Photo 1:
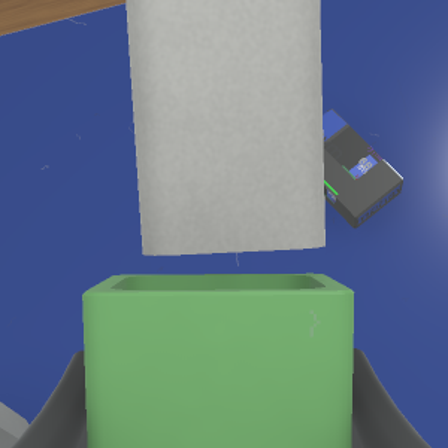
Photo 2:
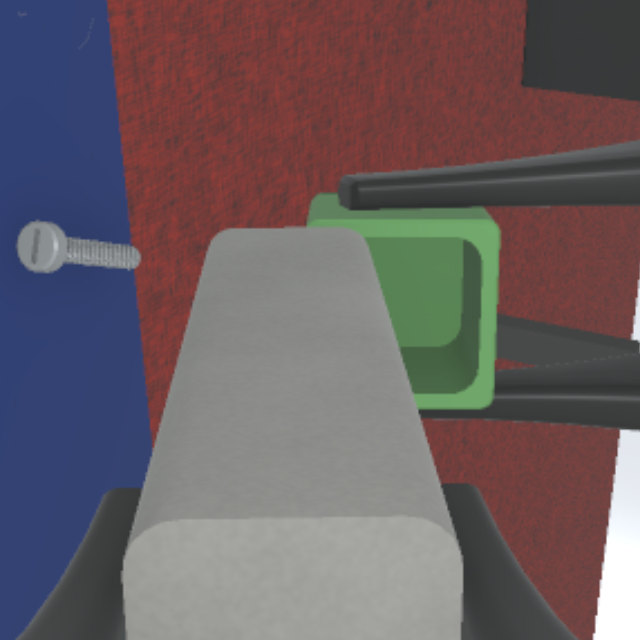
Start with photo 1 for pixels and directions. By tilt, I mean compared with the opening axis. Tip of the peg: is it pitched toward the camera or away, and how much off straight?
Away, 2°

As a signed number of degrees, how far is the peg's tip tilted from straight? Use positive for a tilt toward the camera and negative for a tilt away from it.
-2°

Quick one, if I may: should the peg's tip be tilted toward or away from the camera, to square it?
Toward

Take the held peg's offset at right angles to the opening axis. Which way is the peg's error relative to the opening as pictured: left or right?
Right

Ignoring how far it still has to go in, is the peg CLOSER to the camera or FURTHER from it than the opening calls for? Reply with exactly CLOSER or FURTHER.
FURTHER

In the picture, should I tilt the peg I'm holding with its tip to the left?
Yes

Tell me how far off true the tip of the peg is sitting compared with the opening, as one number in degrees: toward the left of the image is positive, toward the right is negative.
-2°

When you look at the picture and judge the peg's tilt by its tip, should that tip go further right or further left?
The tip should go further left.
